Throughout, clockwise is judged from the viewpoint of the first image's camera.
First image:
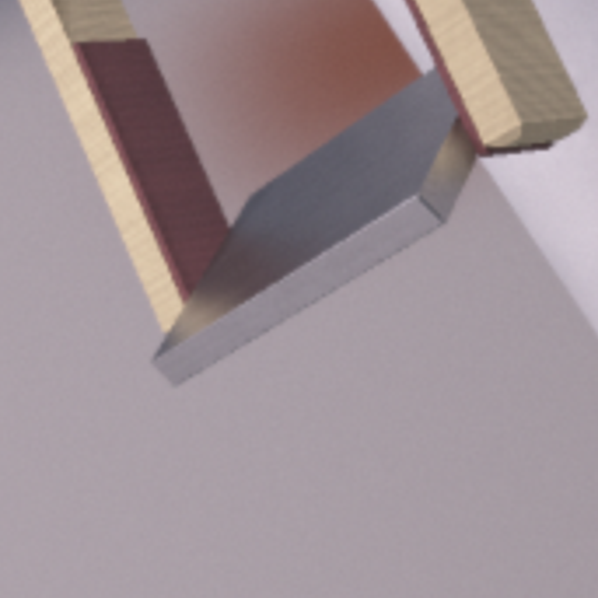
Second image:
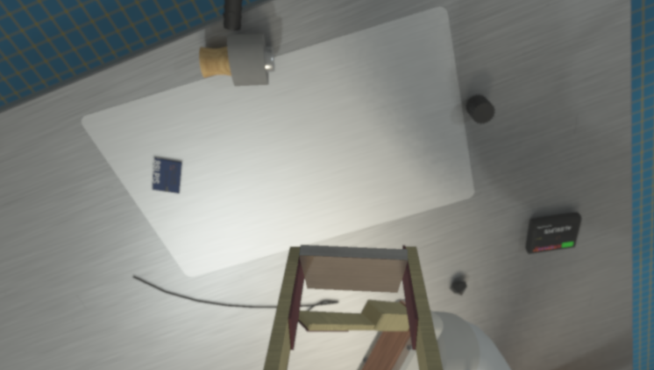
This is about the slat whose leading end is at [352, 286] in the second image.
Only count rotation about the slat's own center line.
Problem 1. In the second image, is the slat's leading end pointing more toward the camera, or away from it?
Away
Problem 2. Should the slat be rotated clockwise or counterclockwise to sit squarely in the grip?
Clockwise
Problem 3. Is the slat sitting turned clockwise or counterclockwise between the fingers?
Counterclockwise
